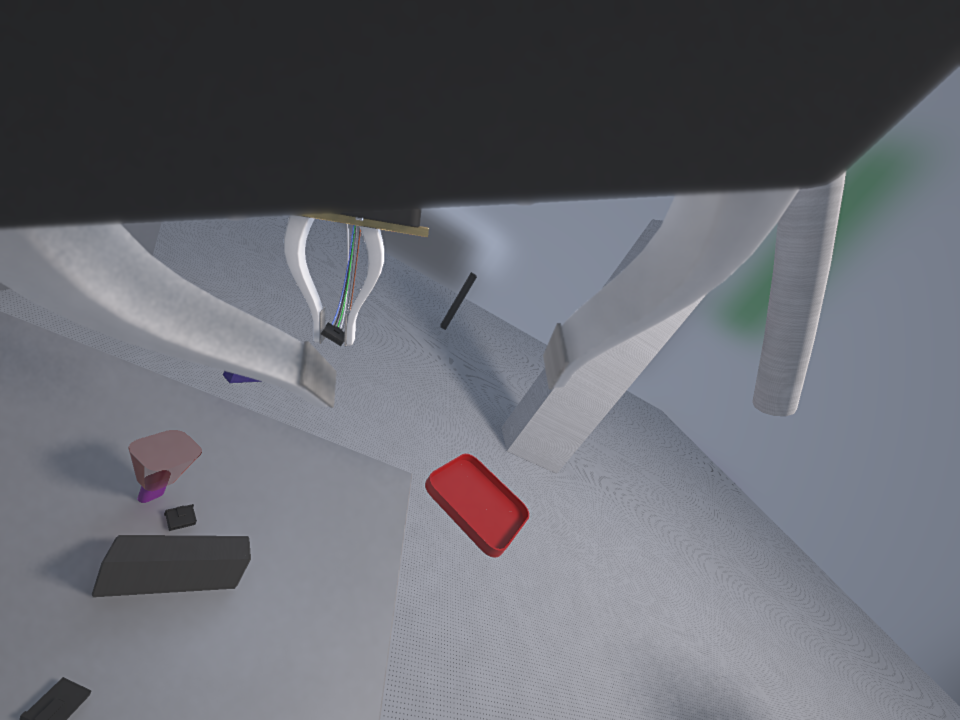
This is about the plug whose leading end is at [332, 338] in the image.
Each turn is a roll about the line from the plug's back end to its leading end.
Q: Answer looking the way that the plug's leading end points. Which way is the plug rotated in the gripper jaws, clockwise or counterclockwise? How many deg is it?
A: 29° counterclockwise
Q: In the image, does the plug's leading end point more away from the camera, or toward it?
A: Toward
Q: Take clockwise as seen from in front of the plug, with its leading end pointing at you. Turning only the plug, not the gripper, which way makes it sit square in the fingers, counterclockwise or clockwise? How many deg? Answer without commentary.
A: 29° counterclockwise
